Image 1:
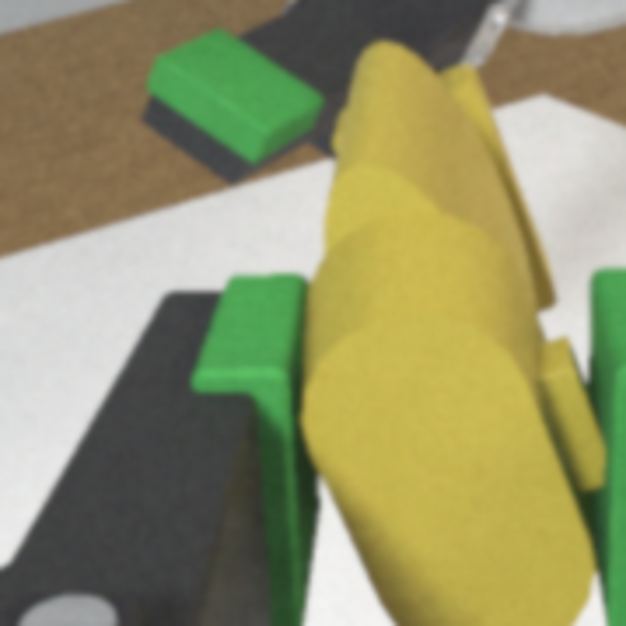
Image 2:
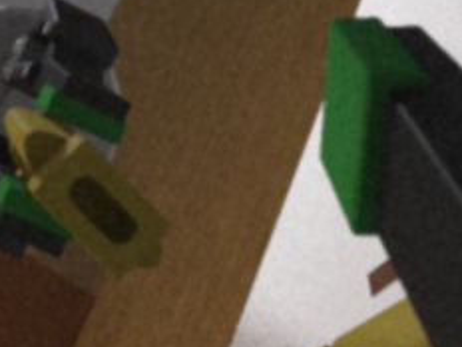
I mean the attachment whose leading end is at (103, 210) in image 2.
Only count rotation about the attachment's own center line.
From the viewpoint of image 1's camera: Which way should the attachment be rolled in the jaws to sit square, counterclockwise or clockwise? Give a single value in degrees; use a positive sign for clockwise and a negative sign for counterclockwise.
20

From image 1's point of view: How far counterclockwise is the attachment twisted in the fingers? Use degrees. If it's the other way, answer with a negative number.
20

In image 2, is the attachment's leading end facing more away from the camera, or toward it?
toward

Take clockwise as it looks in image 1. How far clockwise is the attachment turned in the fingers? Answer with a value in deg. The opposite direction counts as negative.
-20
